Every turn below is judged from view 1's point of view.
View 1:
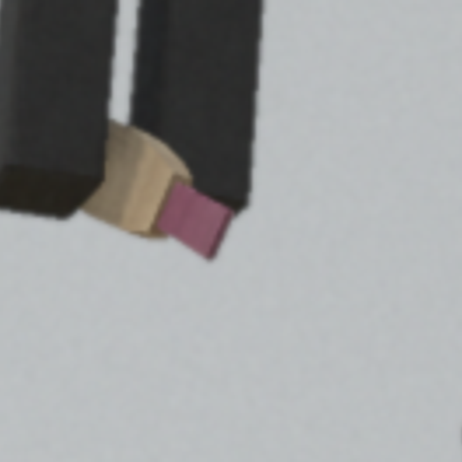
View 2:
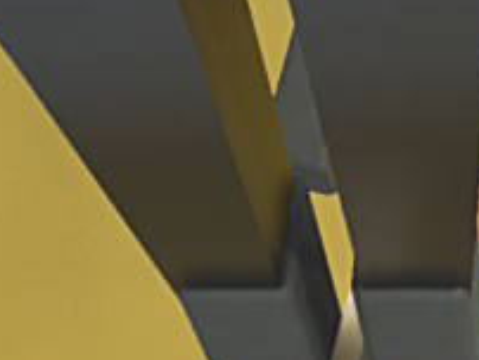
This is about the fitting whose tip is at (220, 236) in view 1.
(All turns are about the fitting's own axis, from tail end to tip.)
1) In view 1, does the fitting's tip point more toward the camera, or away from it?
toward
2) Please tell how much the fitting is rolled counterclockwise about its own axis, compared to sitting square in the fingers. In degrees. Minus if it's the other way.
-13
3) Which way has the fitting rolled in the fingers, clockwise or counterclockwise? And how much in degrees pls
clockwise, 13°
